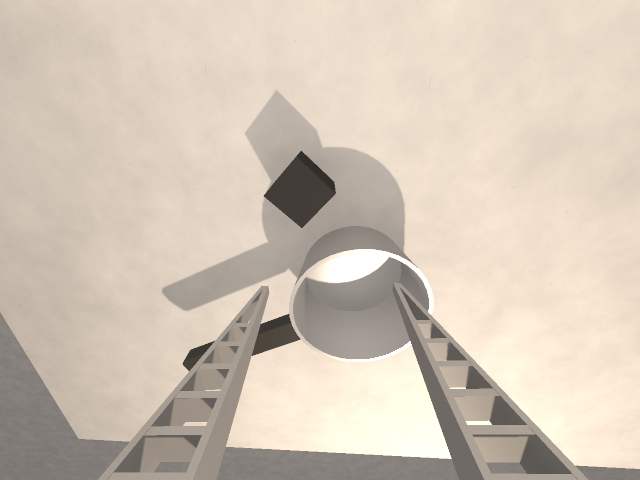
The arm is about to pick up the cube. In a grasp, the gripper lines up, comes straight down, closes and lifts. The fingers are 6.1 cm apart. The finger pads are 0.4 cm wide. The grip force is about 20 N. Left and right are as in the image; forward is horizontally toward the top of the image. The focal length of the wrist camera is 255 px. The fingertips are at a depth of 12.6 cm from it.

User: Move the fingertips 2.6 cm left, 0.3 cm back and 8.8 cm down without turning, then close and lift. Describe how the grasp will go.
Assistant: The fingers miss it, and close on air.

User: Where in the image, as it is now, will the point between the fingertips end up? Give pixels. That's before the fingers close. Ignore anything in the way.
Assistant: (296, 225)
